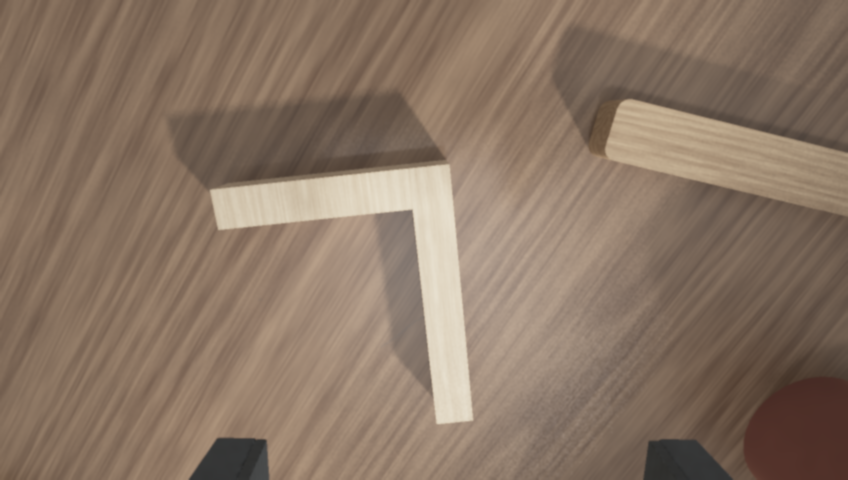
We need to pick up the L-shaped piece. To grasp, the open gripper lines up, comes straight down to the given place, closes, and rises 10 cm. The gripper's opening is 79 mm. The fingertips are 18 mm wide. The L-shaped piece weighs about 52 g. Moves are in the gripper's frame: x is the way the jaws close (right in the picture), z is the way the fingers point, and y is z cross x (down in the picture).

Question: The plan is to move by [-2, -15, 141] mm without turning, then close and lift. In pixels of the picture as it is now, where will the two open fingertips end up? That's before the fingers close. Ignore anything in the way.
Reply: [347, 242] and [513, 244]

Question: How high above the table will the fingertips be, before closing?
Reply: 13 mm

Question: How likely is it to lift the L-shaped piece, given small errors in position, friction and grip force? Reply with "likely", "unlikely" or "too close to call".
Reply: likely
